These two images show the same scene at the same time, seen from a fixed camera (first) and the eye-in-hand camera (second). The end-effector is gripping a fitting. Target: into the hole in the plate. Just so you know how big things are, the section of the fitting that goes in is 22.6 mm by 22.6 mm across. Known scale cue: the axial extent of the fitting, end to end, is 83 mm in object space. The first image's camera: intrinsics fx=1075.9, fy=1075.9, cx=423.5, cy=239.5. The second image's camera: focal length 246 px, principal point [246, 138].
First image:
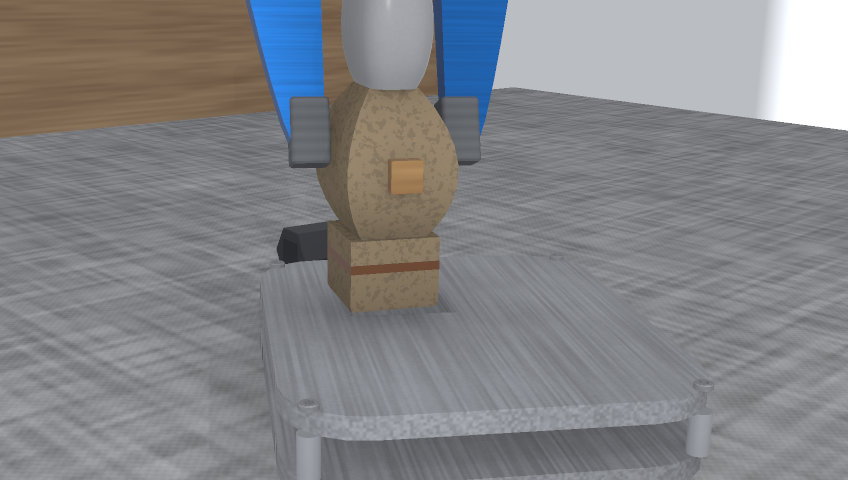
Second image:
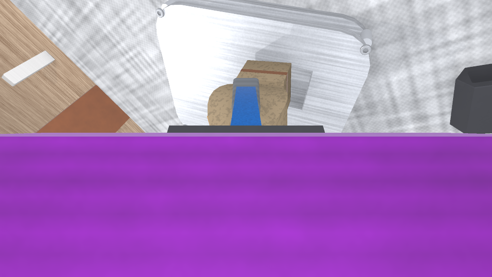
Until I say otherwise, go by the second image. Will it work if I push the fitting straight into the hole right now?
No. Roll the fitting 8 degrees clockwise, as seen from its tail end. Shift the fitting 7.9 mm to the right and 3.2 mm away from the viewer. Then slide it straight in.

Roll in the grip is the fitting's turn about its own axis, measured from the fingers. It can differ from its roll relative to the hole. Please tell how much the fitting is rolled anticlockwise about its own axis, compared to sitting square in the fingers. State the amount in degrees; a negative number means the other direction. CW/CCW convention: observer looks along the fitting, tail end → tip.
7
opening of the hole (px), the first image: [395, 297]
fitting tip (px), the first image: [381, 296]
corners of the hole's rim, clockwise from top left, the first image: [340, 285], [433, 282], [453, 311], [352, 315]
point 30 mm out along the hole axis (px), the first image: [397, 186]
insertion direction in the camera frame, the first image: [-0.03, 0.97, 0.25]
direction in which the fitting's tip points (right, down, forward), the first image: [-0.03, 0.97, 0.25]
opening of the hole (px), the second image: [283, 87]
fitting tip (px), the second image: [270, 79]
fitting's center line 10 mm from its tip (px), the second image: [265, 90]
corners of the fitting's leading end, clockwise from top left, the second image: [249, 60], [290, 62], [289, 98], [252, 94]
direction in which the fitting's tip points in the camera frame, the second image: [0.32, -0.70, 0.64]
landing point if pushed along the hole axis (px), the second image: [271, 77]
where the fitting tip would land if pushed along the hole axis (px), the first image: [381, 306]

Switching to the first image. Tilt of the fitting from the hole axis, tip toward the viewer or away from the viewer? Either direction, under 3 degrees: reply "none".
none

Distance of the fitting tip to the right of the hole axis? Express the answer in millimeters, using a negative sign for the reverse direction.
-3.6
